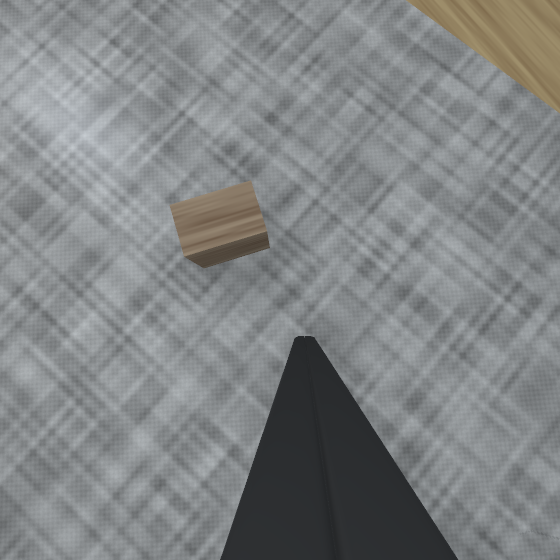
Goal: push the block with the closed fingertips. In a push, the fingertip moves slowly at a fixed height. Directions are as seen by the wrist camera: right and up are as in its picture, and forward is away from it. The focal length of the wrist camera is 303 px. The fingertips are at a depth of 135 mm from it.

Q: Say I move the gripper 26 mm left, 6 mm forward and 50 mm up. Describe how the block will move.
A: It slides, and turns counterclockwise by about 25° (seen from above).

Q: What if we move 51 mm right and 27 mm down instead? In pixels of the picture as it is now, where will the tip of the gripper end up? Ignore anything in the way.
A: [419, 400]
